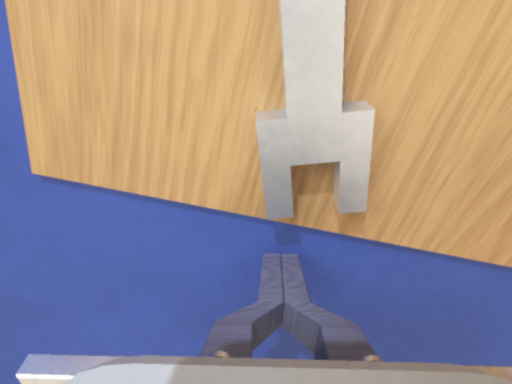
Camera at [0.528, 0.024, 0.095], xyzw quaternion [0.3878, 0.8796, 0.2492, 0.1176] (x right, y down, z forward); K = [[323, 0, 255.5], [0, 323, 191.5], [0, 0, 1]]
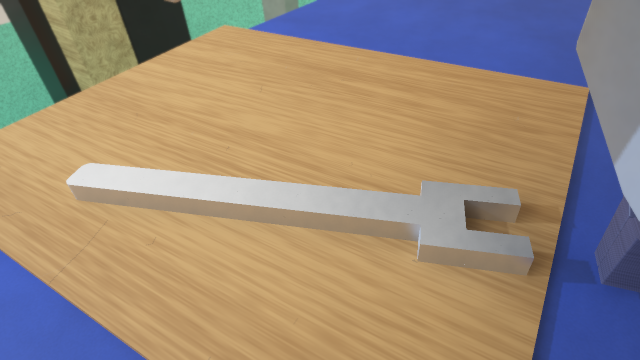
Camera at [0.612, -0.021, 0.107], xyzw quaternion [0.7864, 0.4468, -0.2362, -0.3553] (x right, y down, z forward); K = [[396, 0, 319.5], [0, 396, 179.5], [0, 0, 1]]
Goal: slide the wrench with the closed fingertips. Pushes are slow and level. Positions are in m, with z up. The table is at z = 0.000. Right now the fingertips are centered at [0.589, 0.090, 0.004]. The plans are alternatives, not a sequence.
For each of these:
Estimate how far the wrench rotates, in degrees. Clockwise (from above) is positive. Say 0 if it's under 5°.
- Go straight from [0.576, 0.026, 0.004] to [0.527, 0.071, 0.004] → -24
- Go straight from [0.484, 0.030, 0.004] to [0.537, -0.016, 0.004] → -33
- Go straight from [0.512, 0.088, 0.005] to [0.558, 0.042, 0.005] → 25
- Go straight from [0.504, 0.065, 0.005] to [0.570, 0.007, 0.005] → 38
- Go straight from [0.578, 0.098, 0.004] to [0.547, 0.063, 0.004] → 0
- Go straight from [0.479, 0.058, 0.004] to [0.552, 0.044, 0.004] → 17
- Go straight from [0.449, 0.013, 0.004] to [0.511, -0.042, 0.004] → -33
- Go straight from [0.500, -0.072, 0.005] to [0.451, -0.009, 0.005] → 21
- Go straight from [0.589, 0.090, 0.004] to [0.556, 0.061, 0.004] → 0
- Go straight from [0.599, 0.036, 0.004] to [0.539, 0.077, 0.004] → -20
